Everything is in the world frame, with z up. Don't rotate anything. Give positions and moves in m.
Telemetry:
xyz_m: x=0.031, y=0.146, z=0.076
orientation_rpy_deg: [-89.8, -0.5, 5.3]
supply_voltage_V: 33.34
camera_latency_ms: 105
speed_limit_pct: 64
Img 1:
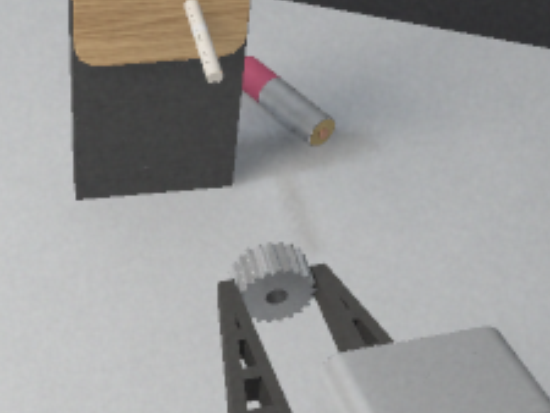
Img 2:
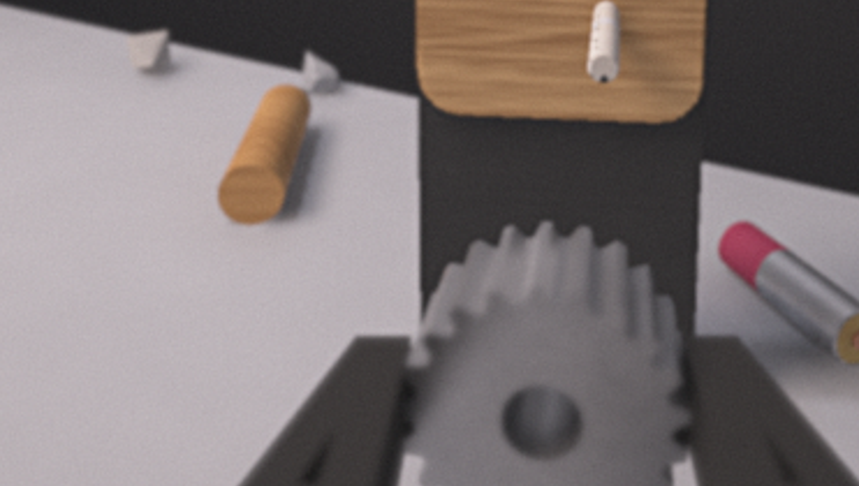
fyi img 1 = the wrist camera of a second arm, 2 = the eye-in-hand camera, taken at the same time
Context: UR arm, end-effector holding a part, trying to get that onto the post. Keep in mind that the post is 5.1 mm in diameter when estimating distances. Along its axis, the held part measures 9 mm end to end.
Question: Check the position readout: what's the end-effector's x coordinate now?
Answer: 0.031
